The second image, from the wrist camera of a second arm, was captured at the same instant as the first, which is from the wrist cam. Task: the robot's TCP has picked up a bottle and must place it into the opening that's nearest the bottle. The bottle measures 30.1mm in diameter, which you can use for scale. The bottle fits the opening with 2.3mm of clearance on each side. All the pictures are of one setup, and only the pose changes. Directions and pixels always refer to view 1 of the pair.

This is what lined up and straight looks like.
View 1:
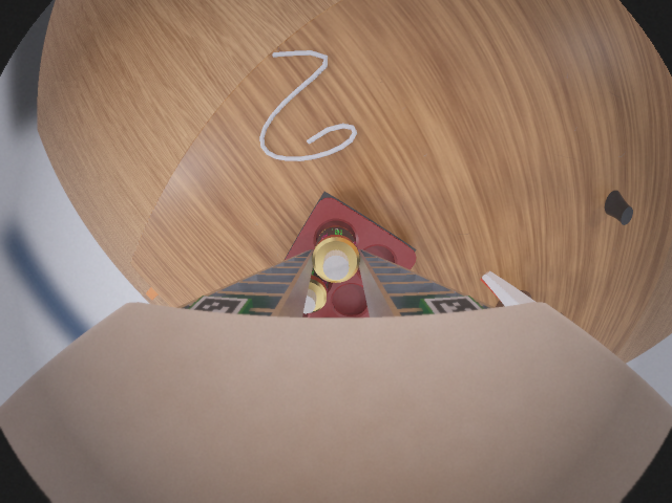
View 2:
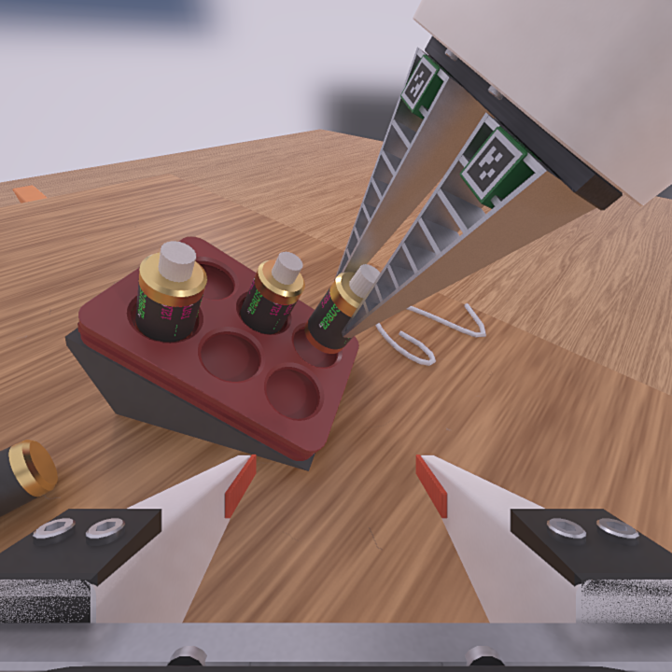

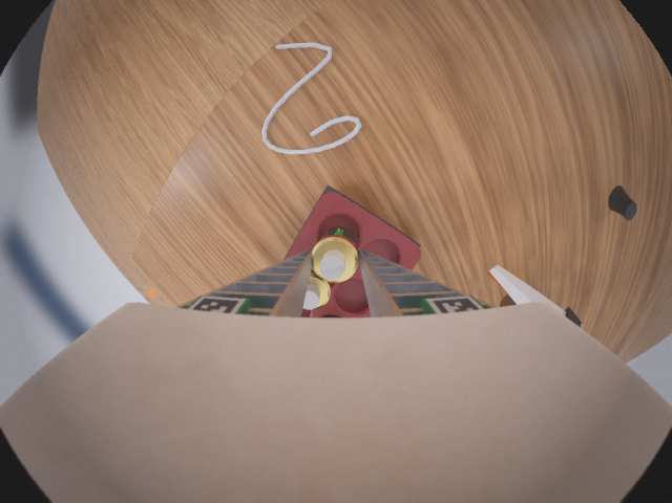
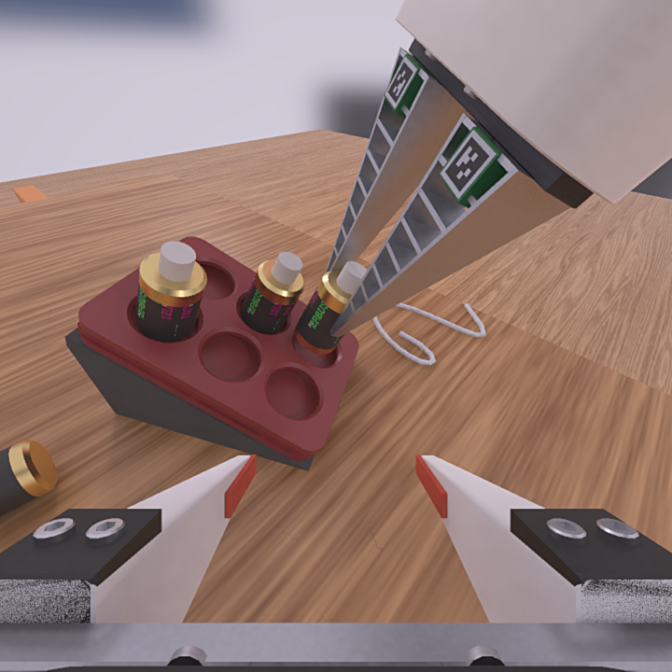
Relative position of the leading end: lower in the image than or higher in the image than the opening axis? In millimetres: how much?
lower, 5.5 mm

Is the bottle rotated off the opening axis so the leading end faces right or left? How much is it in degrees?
right, 5 degrees

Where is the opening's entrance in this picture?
[339, 235]
